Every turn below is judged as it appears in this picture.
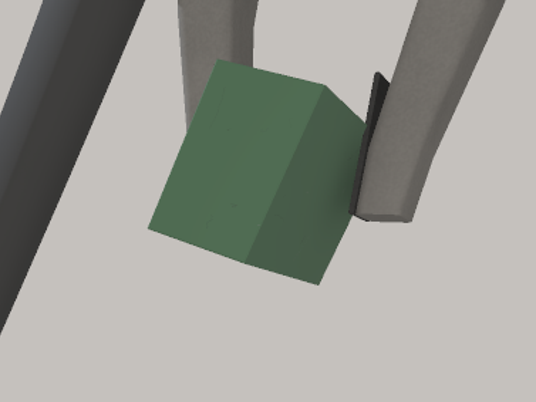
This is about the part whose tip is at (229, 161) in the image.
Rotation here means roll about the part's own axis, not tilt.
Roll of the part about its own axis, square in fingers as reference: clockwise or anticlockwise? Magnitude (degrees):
Clockwise, 15.5 degrees
